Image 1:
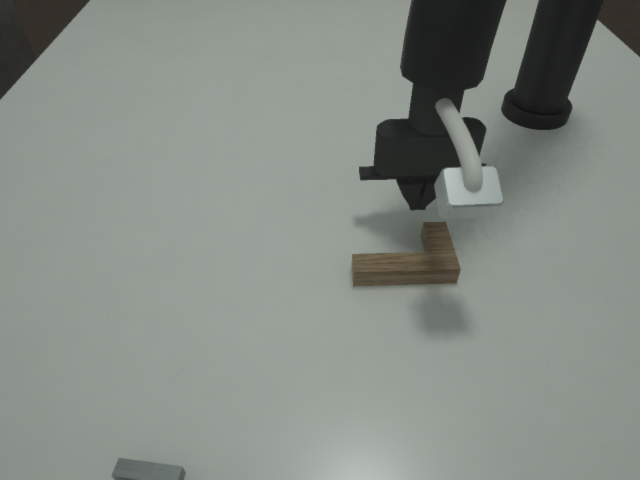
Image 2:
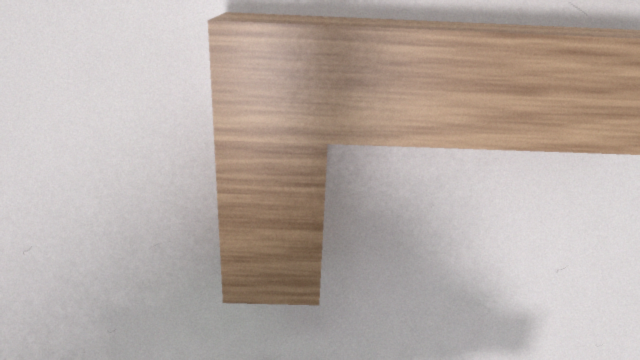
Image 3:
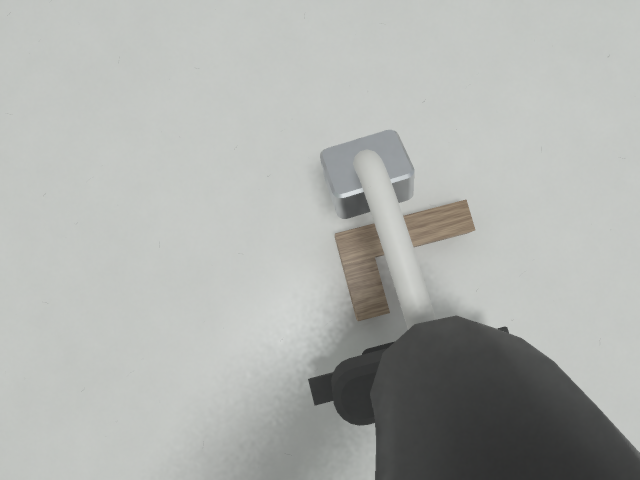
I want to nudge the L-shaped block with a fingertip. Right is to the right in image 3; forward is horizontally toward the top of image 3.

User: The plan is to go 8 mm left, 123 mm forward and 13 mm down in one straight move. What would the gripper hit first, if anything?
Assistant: The L-shaped block
